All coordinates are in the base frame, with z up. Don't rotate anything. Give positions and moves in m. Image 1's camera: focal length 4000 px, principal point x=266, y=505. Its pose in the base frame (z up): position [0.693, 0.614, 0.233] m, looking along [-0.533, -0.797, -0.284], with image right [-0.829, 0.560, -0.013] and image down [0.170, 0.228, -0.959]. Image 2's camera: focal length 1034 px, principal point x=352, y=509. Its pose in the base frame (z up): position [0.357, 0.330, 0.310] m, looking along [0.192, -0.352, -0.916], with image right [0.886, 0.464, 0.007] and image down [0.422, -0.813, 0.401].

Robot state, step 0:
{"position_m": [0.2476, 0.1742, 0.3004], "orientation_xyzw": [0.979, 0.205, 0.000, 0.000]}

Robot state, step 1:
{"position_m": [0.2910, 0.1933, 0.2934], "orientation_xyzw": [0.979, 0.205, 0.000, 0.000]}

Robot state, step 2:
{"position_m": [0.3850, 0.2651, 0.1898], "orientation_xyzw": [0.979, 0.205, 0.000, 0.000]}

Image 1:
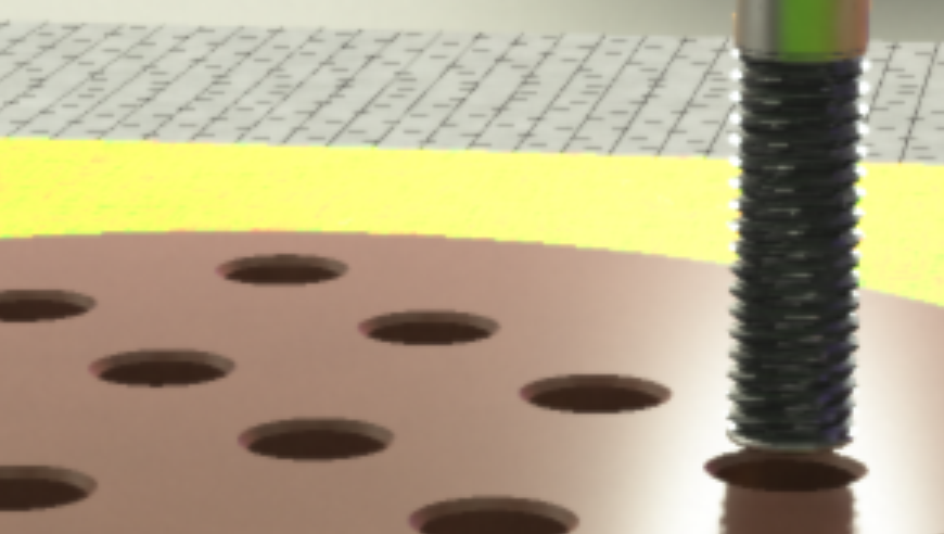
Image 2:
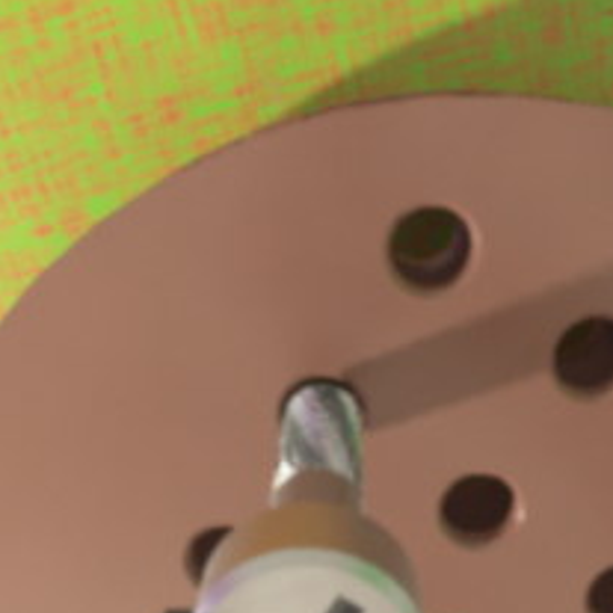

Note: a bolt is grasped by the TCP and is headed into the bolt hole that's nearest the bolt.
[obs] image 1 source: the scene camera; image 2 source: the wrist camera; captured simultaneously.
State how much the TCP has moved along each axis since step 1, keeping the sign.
[0.0940, 0.0718, -0.1036]

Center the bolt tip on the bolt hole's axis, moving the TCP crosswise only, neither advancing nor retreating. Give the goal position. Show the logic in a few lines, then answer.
Now at [0.3850, 0.2651, 0.1898]
Move by [0.0002, -0.0004, 0.0000]
x: 0.3850 + 0.0002 = 0.3852
y: 0.2651 - 0.0004 = 0.2647
z: 0.1898 + 0.0000 = 0.1898
So: [0.3852, 0.2647, 0.1898]

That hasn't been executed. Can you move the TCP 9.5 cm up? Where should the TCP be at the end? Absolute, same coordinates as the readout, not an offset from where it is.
[0.3850, 0.2651, 0.2848]
